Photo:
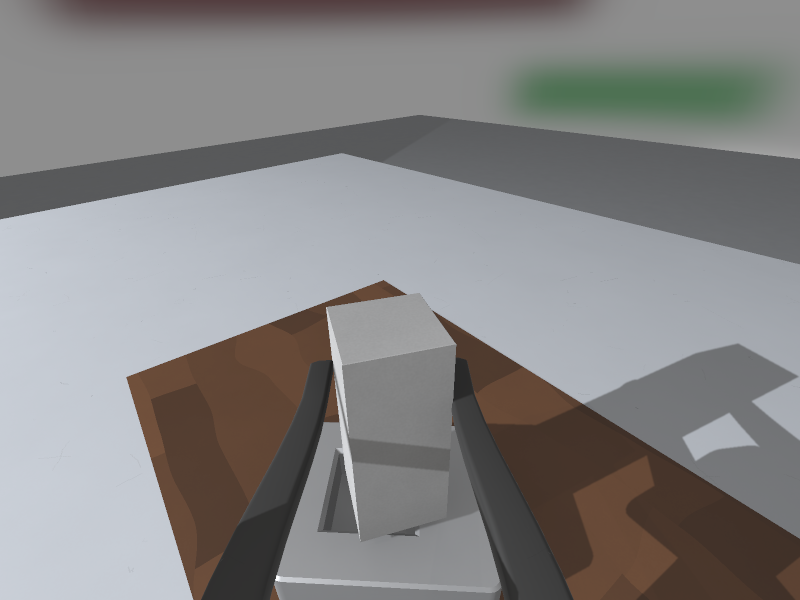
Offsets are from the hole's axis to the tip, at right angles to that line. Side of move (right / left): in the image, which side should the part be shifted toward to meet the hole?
Left

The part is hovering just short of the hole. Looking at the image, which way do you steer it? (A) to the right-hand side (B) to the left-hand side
B

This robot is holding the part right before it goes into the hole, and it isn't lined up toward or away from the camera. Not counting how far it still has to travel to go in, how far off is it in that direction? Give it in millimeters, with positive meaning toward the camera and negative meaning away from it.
+5.8 mm

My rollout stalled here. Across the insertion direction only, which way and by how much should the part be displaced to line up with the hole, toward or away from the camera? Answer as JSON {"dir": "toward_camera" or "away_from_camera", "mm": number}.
{"dir": "away_from_camera", "mm": 5.8}

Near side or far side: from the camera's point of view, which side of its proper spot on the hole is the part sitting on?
Near side

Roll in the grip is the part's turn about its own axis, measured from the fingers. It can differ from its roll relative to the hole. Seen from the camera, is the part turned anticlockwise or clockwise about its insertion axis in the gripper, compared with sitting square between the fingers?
Anticlockwise

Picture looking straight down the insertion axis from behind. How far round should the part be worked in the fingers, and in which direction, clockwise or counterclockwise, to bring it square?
16° clockwise

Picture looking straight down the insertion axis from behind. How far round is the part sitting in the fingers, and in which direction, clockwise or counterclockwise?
16° counterclockwise

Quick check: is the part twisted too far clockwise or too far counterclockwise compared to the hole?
counterclockwise

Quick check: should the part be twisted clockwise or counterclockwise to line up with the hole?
clockwise

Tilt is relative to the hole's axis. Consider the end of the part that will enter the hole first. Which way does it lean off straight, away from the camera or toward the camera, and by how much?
Toward the camera, 2°

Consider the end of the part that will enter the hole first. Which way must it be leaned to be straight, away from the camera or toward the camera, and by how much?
Away from the camera, 2°
